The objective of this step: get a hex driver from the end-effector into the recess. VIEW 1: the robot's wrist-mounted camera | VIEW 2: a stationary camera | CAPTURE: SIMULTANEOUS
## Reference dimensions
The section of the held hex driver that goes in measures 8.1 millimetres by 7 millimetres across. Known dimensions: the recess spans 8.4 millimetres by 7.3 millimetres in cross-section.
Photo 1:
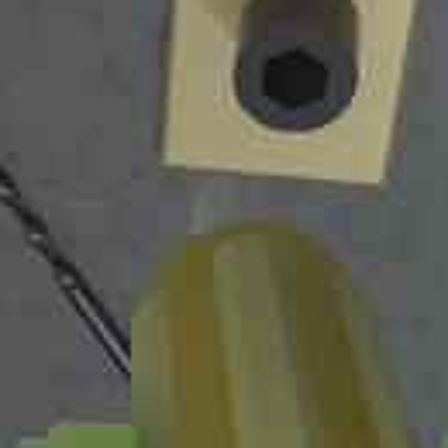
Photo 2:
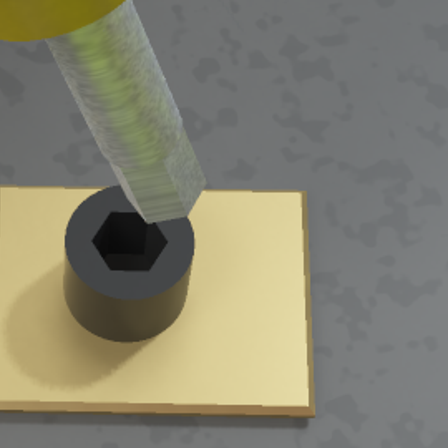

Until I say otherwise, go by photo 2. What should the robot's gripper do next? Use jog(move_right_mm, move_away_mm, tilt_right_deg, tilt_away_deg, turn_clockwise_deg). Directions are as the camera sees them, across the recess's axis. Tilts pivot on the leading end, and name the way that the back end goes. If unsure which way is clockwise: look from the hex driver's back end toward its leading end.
jog(-3.4, 5.7, 19, -3, 2)
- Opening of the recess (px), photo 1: (294, 79)
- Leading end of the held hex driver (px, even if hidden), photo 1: (227, 204)
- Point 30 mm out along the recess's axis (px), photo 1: (281, 241)
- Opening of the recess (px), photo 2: (129, 241)
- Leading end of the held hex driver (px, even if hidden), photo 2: (168, 193)
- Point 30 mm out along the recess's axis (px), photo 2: (144, 87)
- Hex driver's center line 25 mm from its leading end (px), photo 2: (92, 29)
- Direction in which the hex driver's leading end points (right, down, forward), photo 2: [0.32, 0.43, 0.84]
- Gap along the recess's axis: 20.8 mm
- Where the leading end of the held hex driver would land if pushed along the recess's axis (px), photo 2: (155, 291)
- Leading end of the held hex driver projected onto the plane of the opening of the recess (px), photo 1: (240, 95)

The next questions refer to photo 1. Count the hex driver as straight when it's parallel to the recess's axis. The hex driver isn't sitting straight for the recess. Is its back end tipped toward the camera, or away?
Toward

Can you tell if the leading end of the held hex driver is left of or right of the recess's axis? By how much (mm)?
Left, 6.1 mm

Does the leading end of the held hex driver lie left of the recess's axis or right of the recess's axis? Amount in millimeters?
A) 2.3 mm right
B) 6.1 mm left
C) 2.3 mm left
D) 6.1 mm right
B
